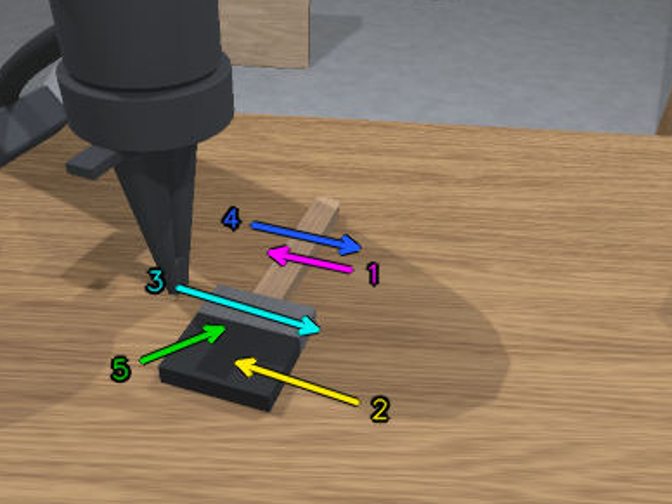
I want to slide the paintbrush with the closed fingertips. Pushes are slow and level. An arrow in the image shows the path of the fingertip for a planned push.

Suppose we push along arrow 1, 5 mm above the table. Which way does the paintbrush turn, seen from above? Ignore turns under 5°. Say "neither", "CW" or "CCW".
CCW
